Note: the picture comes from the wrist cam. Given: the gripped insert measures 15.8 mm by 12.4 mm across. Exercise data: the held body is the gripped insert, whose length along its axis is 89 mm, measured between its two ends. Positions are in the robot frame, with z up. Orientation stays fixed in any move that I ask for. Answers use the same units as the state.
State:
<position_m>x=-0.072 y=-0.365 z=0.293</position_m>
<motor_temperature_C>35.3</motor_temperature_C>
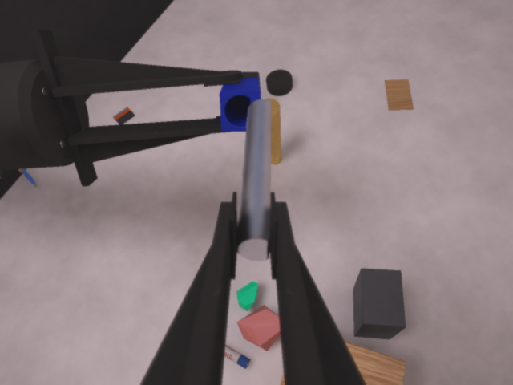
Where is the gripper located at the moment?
x=-0.072 y=-0.365 z=0.293

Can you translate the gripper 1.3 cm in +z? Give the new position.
x=-0.072 y=-0.365 z=0.306

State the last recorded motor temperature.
35.3 C
